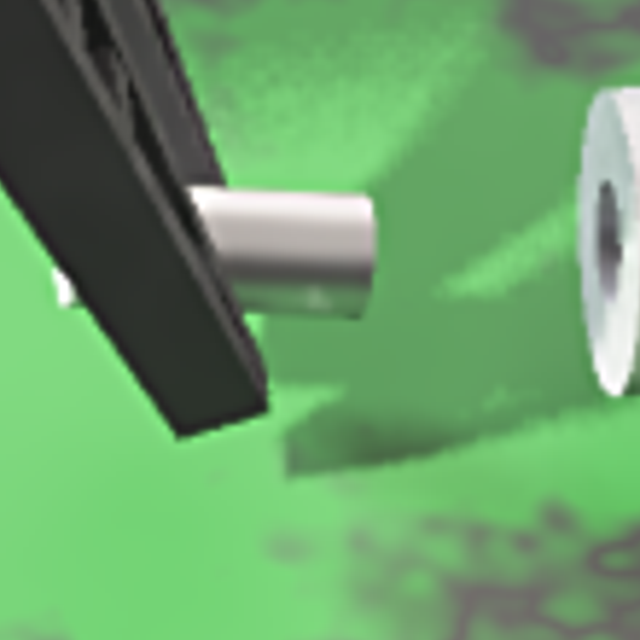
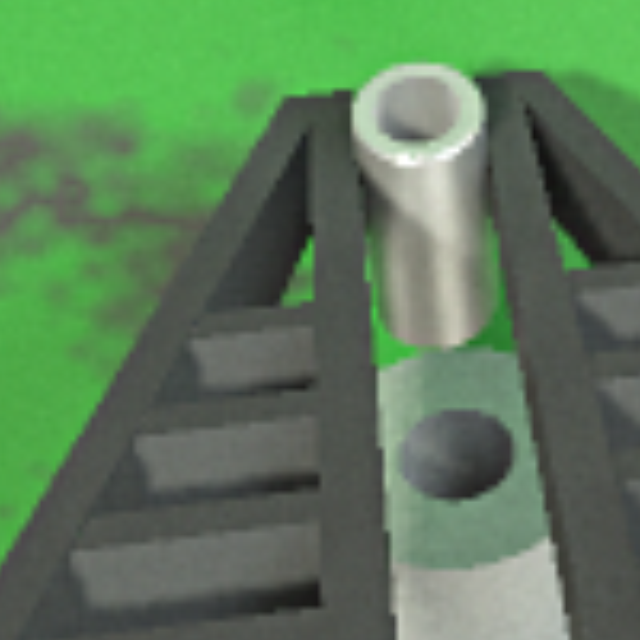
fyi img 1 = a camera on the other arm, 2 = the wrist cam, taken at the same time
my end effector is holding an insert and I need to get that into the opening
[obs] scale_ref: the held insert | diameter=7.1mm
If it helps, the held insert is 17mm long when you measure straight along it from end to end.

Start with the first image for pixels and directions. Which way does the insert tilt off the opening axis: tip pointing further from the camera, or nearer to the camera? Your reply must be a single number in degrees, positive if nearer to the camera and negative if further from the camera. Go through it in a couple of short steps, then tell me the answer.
If it were straight, the insert would be seen about 82° from end-on
It's seen about 77° from end-on
Its back end leans 82 - 77 = 5° nearer to the camera, so its tip points further from the camera
So: -5
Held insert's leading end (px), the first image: [360, 256]
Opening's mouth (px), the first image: [608, 244]
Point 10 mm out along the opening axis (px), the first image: [436, 253]
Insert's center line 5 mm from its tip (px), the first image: [275, 253]
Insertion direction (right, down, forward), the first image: [0.99, -0.07, 0.07]
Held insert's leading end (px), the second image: [436, 298]
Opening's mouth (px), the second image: [457, 454]
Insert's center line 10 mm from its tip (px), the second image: [425, 192]
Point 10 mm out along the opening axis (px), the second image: [446, 344]
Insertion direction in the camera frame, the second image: [0.03, 0.78, 0.62]
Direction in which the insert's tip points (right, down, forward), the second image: [0.02, 0.69, 0.72]
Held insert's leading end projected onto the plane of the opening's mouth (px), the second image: [452, 460]
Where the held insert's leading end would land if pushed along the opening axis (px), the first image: [610, 242]
